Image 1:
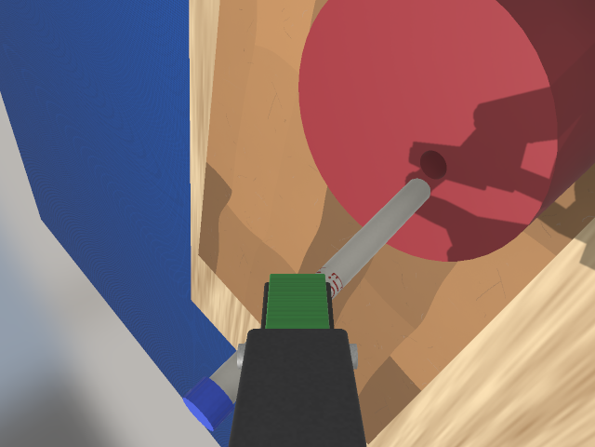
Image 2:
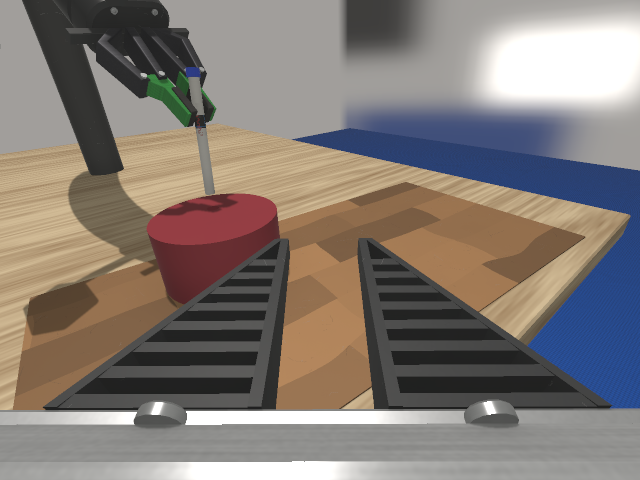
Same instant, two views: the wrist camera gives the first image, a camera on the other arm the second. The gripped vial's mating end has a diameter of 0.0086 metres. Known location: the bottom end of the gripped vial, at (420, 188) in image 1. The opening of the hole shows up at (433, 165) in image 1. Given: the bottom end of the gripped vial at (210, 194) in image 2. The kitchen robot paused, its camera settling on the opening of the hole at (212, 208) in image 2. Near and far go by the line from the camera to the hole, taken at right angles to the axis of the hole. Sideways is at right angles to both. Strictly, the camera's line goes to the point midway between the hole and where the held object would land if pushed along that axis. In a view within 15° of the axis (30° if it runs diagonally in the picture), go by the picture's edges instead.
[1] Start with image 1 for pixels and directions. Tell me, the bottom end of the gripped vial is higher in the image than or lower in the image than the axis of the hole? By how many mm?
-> 4.3 mm lower
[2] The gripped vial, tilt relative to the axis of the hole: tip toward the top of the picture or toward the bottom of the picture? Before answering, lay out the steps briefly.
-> Tip at (420, 188)
50 mm back along its center line: (331, 278)
If it were straight, that would be at (320, 255)
The difference has a component of 25.5 px toward the bottom of the picture
At about 3.47 px/mm, that's 25.5 / 3.47 = 7.3 mm
Its back end leans asin(7.3 / 50) = 8° that way, so its tip points toward the top of the picture
So: up
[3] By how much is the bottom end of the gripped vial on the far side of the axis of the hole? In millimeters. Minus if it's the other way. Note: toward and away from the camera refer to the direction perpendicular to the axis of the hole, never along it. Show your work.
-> Image 1: tip at (420, 188), hole at (433, 165)
Image 2: tip at (210, 194), hole at (212, 208)
Let g be the gap along the axis, d the offset away from image 1's camera, and s the offset downward in image 1
s ≈ 4.3 mm
In image 1 it looks 7.7 mm out along the axis: 0.64 g + 0.77 d - 0.01 s = 7.7
In image 2 it looks 12.9 mm out along the axis: 0.94 g - 0.04 d + 0.35 s = 12.9
Solving: g = 12.1 mm, d = 0.0 mm
So: 0.0
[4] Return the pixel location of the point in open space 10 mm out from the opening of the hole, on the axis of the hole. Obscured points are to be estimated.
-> (416, 175)
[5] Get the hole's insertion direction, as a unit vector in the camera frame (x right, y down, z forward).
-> [0.71, -0.43, 0.55]
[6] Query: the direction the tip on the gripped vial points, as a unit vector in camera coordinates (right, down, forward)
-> [0.64, -0.56, 0.52]
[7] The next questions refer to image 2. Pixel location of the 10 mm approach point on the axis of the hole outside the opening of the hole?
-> (210, 197)
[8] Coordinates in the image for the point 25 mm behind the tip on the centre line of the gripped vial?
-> (206, 165)
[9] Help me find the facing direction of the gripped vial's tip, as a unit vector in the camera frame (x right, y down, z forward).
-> [0.03, 0.94, 0.33]
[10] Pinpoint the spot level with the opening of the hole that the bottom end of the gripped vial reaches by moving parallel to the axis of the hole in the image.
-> (212, 206)
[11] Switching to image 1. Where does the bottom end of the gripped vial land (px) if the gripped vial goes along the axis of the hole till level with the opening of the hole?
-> (440, 174)
